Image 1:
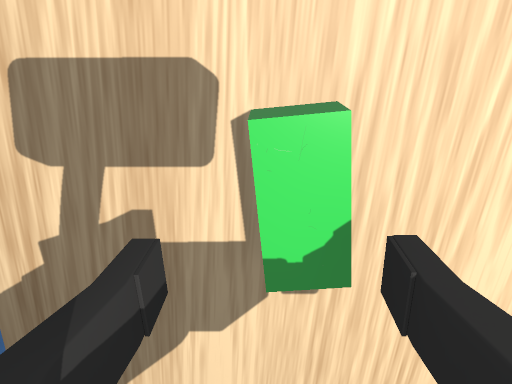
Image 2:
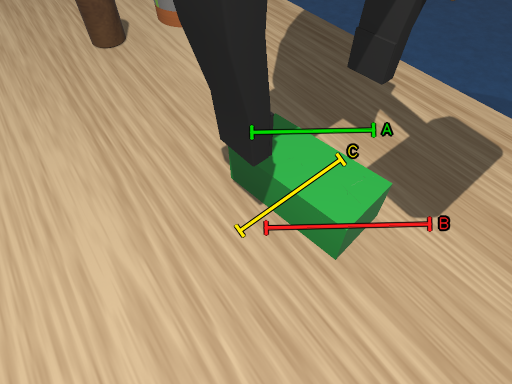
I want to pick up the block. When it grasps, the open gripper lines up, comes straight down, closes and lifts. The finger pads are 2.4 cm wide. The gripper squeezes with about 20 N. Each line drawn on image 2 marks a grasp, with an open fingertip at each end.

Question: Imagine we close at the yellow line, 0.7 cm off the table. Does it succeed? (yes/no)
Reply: yes

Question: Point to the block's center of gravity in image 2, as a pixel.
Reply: (303, 180)
